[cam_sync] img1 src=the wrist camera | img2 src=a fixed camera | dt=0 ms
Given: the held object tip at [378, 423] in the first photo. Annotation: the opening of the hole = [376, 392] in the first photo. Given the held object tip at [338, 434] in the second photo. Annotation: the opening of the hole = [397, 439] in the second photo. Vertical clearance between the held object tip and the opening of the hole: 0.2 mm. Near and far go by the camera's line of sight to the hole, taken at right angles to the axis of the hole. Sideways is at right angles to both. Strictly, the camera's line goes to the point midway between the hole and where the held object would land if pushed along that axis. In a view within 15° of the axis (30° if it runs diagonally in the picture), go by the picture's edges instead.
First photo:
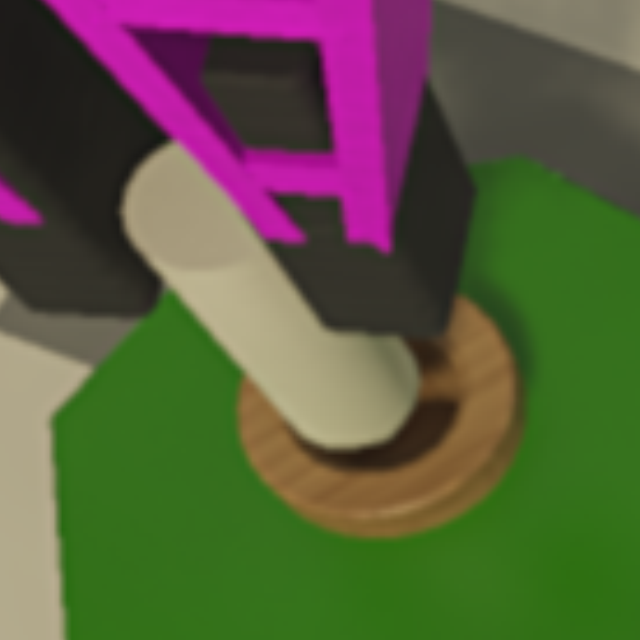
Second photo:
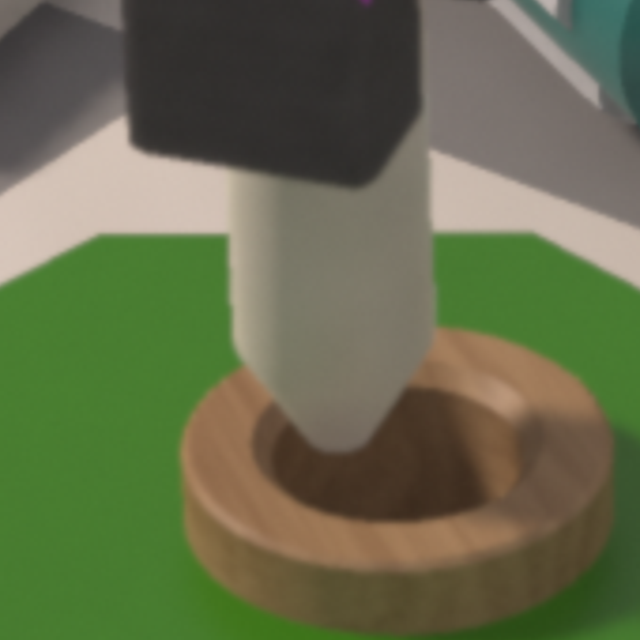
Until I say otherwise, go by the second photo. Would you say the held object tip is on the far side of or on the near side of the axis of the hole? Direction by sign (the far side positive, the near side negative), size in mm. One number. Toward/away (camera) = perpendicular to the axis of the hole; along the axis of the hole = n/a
+0.4
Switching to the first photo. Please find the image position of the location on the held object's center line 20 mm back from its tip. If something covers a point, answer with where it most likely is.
[289, 305]
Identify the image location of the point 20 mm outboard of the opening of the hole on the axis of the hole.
[289, 267]
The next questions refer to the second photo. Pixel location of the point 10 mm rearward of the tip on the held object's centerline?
[332, 286]
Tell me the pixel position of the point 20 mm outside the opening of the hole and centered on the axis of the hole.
[389, 138]
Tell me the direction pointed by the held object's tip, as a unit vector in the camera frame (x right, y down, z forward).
[0.04, 0.86, 0.51]
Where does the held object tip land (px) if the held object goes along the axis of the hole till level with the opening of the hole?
[338, 437]
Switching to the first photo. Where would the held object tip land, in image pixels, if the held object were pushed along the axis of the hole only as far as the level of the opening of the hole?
[378, 424]
